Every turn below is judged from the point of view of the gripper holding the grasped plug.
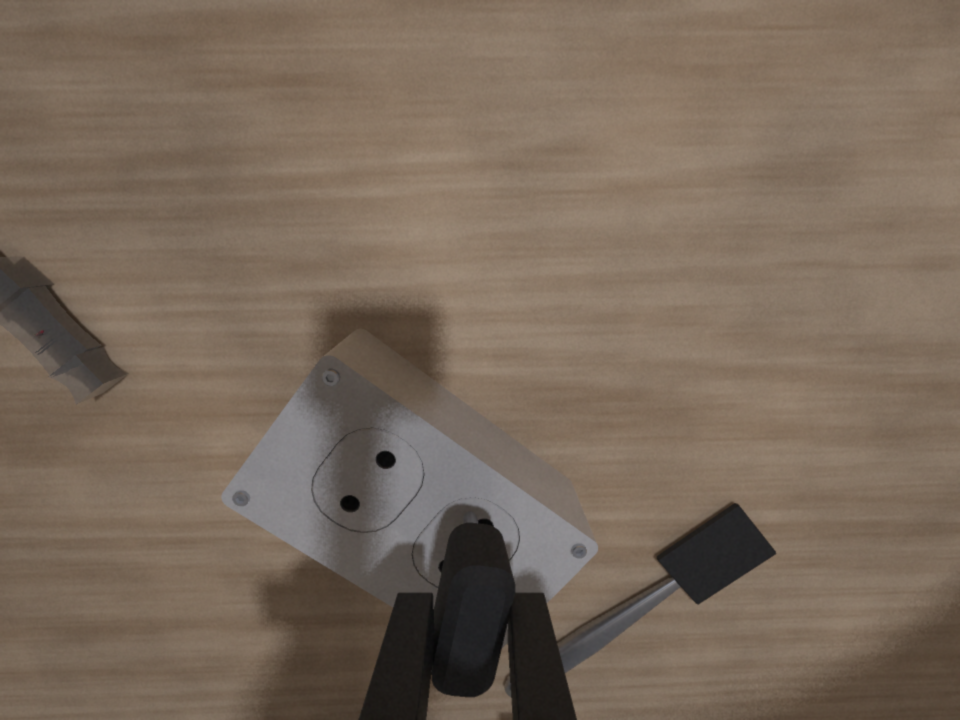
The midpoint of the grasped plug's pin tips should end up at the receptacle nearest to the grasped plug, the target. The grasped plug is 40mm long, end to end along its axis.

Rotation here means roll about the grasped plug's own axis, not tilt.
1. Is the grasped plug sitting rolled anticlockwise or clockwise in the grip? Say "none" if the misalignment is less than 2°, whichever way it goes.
Clockwise
